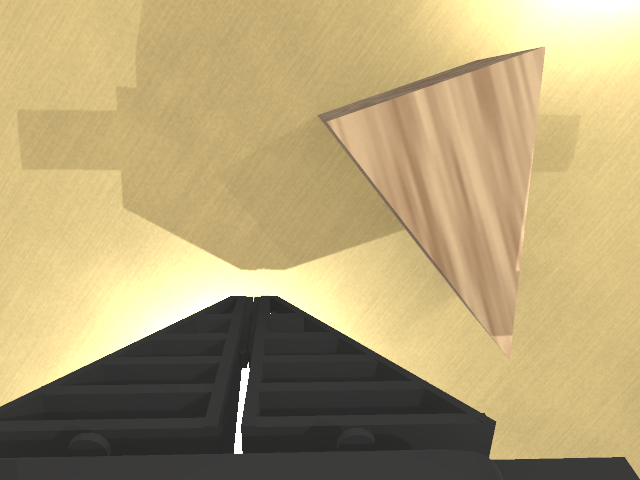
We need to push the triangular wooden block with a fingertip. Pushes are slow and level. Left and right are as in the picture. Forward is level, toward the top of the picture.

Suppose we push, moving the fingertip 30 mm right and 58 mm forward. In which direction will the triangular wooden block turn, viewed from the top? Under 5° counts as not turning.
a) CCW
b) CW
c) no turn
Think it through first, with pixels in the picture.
The push goes from [254, 303] to [392, 35].
In the picture, it goes mostly up.
The center of mass is at [436, 171]. Projected to the push's height, it's at [427, 166].
The push's line passes left of the center of mass.
Pushing up, left of the center of mass, turns it clockwise.
Answer: b
